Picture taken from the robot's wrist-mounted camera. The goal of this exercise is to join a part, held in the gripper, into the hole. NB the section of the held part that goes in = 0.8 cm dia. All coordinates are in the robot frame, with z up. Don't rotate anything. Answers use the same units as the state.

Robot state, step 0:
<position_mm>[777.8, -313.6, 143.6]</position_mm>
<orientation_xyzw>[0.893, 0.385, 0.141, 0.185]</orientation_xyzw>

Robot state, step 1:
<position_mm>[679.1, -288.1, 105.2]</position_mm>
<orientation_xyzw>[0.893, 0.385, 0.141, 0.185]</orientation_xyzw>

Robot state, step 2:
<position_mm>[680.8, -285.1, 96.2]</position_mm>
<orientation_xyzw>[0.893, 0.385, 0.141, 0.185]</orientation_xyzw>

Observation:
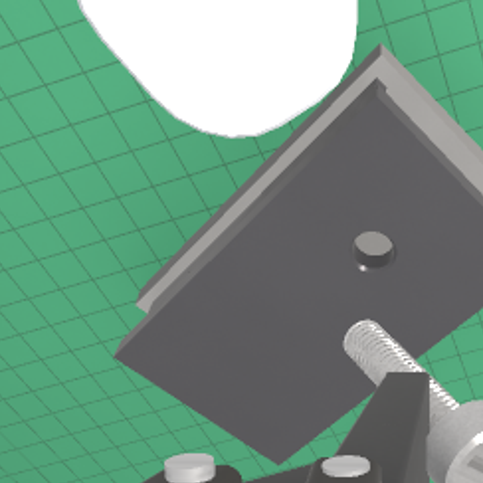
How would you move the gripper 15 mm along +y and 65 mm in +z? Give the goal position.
[680.8, -270.1, 161.2]
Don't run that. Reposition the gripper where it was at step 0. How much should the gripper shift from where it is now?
[97.0, -28.5, 47.4]
